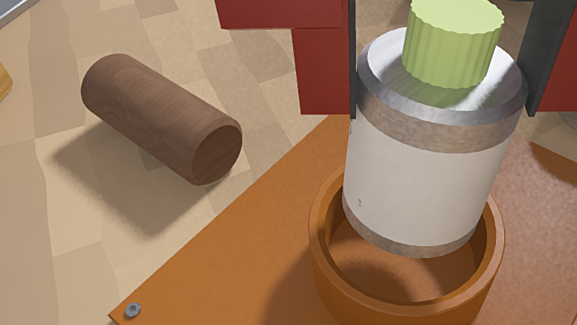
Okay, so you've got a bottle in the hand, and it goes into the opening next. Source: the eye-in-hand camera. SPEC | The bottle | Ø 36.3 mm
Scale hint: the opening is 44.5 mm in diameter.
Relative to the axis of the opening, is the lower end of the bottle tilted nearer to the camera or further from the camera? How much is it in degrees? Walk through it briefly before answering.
If it were straight, the bottle would be seen about 35° from end-on
It's seen about 43° from end-on
Its upper end leans 43 - 35 = 8° further from the camera, so its lower end points nearer to the camera
Answer: Nearer, 8 degrees

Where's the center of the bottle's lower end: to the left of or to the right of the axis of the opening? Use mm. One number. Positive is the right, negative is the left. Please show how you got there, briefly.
Lower end at (408, 206), opening at (405, 221)
Gap along the axis ≈ 3.7 mm
Pushed straight in, it lands at (407, 214)
Its miss has a component of 1.1 px to the right
Scale that way ≈ 3.69 px/mm
Offset = 1.1 / 3.69 = 0.3 mm
Answer: +0.3

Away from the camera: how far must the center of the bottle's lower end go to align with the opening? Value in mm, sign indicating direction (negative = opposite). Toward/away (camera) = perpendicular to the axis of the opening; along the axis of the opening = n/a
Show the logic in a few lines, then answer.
Lower end at (408, 206), opening at (405, 221)
Gap along the axis ≈ 3.7 mm
Pushed straight in, it lands at (407, 214)
Its miss has a component of 6.7 px further from the camera
Scale that way ≈ 3.05 px/mm
Offset = 6.7 / 3.05 = 2.2 mm
Answer: -2.2

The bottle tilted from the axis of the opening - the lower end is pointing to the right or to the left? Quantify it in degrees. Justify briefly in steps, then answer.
Lower end at (408, 206)
50 mm back along its center line: (449, 43)
If it were straight, that would be at (428, 59)
The difference has a component of 19.1 px to the right
At about 5.09 px/mm, that's 19.1 / 5.09 = 3.8 mm
Its upper end leans asin(3.8 / 50) = 4° that way, so its lower end points to the left
Answer: Left, 4 degrees
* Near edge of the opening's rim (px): (395, 296)
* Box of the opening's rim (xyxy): [324, 159, 488, 298]
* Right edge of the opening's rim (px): (488, 233)
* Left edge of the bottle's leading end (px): (350, 195)
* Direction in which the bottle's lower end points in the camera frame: [-0.08, 0.74, 0.67]
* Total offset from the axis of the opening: 2.2 mm
